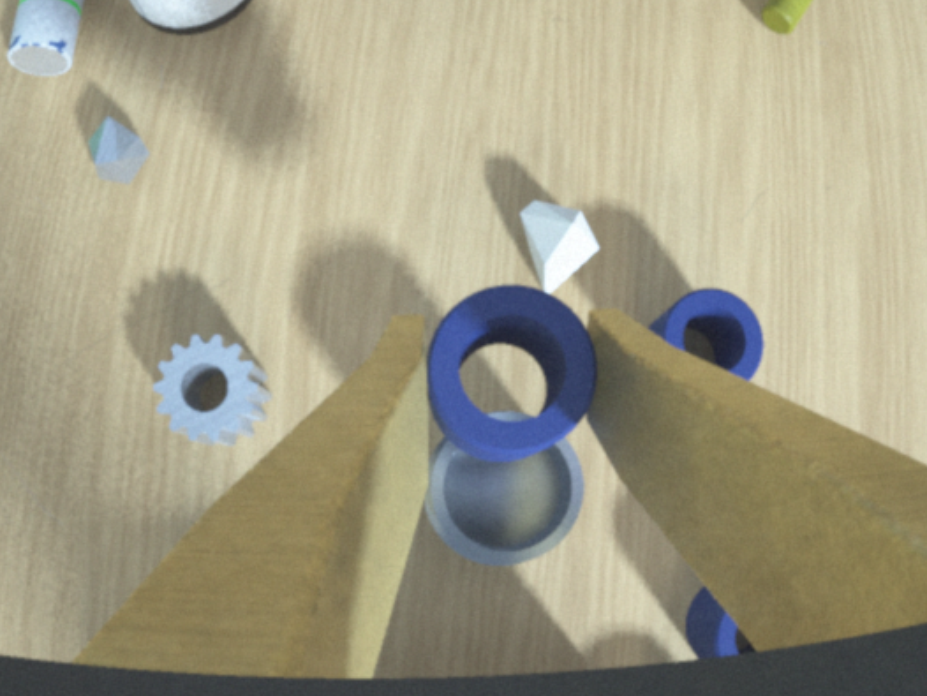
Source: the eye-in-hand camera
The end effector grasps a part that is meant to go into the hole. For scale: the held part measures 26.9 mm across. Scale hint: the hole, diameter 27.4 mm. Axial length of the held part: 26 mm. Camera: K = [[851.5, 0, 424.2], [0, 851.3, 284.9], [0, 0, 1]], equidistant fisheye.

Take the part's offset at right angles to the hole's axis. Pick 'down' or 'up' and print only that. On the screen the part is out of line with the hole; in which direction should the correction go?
down
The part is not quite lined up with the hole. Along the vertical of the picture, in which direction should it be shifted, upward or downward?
Downward
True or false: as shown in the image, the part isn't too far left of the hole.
False
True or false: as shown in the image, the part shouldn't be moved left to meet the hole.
True
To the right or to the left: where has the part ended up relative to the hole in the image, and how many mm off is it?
To the left, 3.2 mm
